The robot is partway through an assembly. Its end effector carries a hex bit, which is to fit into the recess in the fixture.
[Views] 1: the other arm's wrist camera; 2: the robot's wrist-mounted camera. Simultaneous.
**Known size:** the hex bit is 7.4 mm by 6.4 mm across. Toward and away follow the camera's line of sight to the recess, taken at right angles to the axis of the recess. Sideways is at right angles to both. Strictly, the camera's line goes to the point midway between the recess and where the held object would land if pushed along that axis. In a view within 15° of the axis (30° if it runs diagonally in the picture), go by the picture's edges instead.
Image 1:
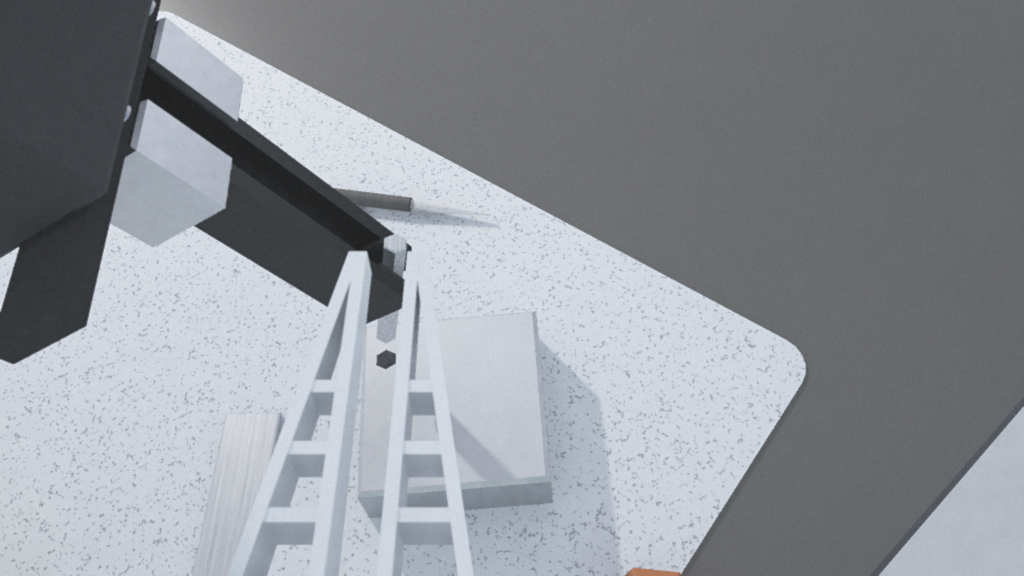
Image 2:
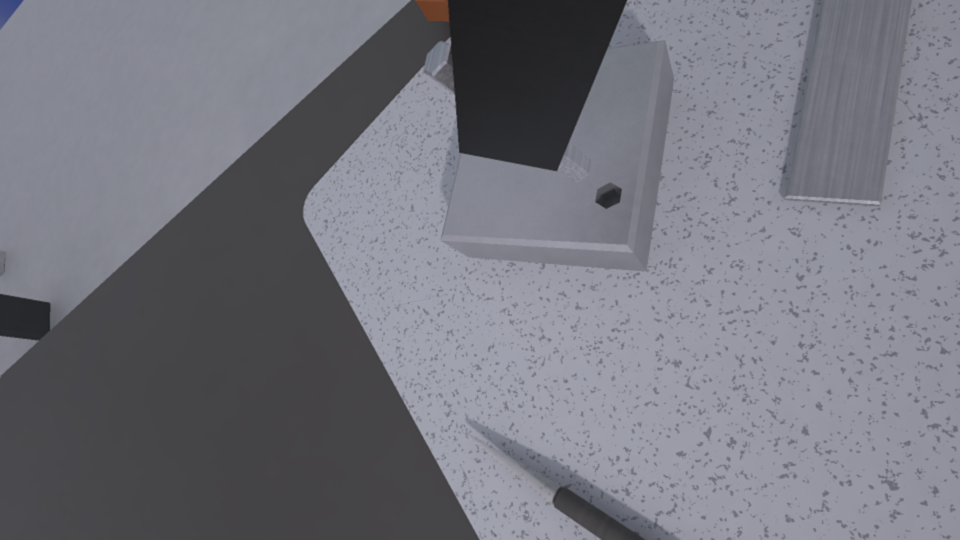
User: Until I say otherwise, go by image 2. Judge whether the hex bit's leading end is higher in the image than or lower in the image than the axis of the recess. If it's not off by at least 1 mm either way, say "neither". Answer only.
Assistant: neither

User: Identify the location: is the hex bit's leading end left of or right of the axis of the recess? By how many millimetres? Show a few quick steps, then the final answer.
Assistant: Tip at [580, 169], recess at [608, 195]
Gap along the axis ≈ 16.5 mm
Pushed straight in, it lands at [597, 195]
Its miss has a component of 10.8 px left
Scale that way ≈ 3.63 px/mm
Offset = 10.8 / 3.63 = 3.0 mm
Final answer: Left, 3.0 mm
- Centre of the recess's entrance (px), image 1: [386, 359]
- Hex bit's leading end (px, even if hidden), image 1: [385, 335]
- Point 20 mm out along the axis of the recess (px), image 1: [374, 330]
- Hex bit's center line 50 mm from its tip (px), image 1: [395, 243]
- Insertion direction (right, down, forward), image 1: [0.07, 0.55, 0.83]
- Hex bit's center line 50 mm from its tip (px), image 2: [437, 58]
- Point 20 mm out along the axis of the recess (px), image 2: [588, 163]
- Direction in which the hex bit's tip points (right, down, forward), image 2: [0.67, 0.26, 0.70]
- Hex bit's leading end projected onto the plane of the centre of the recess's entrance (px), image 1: [394, 358]

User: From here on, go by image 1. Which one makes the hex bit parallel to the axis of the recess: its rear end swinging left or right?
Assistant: Left
